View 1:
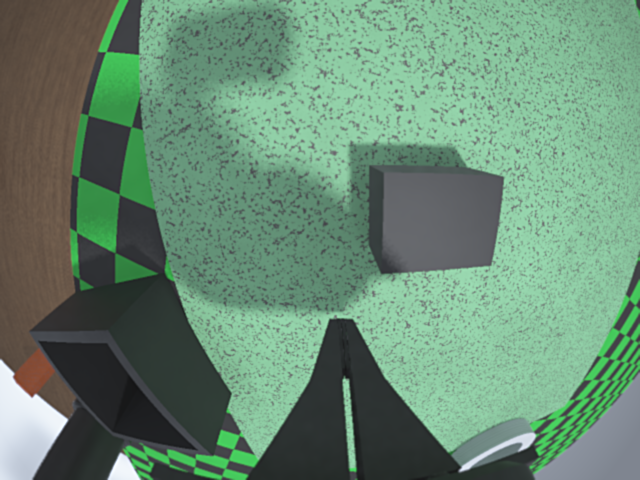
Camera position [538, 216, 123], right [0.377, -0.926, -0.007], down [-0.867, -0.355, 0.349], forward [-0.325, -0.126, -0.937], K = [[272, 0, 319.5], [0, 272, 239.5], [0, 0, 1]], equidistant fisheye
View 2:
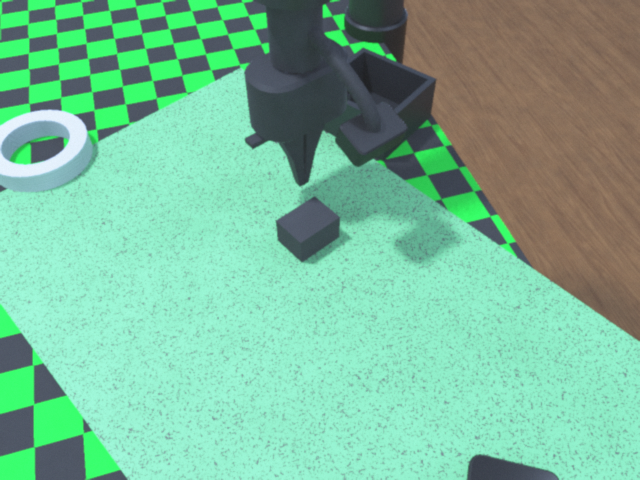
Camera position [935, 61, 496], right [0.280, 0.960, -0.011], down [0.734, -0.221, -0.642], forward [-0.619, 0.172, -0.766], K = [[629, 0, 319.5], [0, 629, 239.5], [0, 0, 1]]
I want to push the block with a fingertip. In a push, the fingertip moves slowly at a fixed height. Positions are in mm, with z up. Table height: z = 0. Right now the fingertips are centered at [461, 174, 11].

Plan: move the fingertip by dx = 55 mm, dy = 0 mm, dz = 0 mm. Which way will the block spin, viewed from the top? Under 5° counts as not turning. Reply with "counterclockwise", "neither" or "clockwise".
clockwise

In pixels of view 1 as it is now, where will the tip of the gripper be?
[391, 227]

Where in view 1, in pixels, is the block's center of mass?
[432, 213]

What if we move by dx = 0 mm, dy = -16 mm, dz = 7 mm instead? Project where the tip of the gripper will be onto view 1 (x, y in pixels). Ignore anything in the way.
[369, 340]
